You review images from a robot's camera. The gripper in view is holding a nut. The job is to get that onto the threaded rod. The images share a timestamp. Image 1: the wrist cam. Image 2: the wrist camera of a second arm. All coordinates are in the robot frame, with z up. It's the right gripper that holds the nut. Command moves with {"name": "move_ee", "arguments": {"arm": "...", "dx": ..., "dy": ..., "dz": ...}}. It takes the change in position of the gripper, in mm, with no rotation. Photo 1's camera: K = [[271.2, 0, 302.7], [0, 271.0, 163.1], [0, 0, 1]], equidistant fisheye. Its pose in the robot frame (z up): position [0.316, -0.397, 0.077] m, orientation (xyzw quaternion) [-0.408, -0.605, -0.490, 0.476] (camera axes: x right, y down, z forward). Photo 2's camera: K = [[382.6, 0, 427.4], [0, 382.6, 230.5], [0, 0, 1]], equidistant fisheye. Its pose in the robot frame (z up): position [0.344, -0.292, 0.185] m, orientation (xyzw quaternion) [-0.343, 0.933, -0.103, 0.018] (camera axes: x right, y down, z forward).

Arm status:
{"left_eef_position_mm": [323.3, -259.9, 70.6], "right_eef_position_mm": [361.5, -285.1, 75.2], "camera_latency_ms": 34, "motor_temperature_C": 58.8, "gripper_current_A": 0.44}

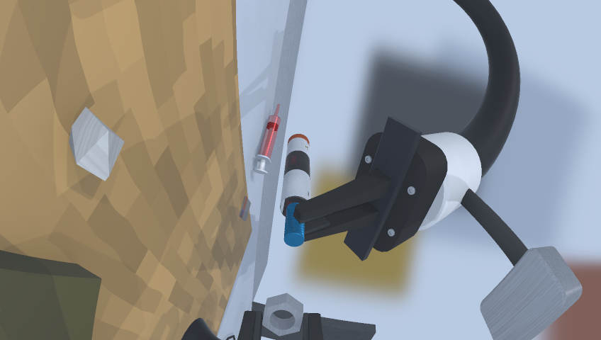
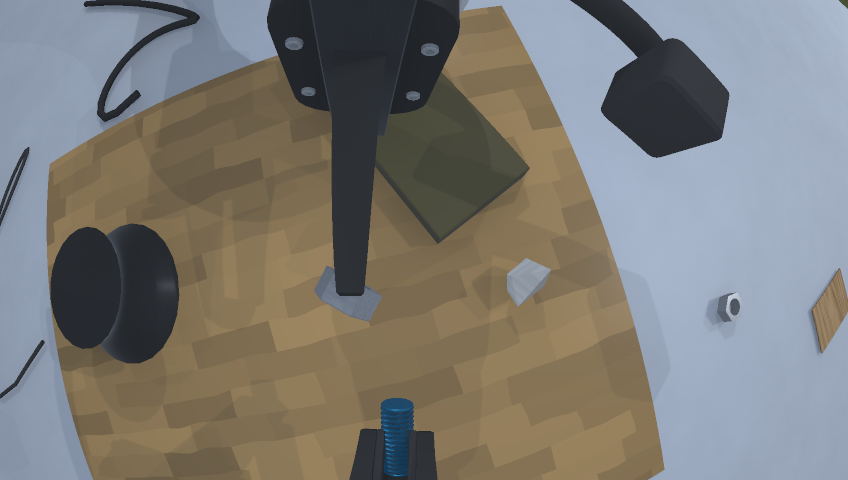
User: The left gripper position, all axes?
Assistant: [323.3, -259.9, 70.6]
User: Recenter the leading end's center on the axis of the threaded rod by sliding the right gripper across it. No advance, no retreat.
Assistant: {"name": "move_ee", "arguments": {"arm": "right", "dx": -12.9, "dy": -10.3, "dz": 1.7}}
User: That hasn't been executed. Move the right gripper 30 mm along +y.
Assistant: {"name": "move_ee", "arguments": {"arm": "right", "dx": 0.0, "dy": 30.0, "dz": 0.0}}
